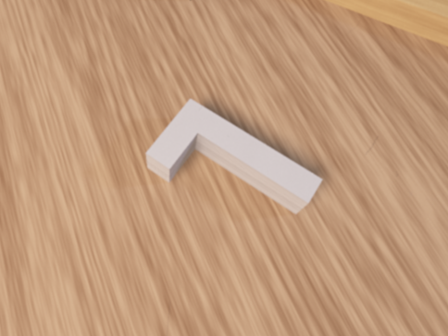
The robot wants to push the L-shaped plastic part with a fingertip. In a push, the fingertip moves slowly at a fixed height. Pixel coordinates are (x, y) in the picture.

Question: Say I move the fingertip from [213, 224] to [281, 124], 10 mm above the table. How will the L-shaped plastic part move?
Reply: It slides, and turns counterclockwise by about 50° (seen from above).
